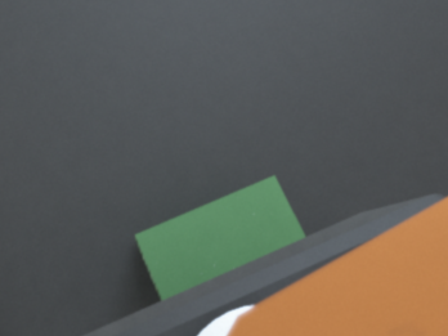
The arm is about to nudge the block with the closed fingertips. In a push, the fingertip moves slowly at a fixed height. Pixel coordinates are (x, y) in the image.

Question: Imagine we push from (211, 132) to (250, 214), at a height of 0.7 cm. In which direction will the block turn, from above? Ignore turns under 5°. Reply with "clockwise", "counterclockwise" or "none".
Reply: clockwise
